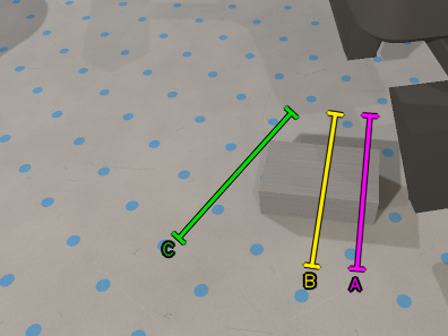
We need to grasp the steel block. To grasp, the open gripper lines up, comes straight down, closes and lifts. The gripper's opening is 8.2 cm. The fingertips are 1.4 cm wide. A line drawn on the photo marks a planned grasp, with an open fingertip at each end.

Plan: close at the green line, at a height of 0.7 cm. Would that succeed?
No.
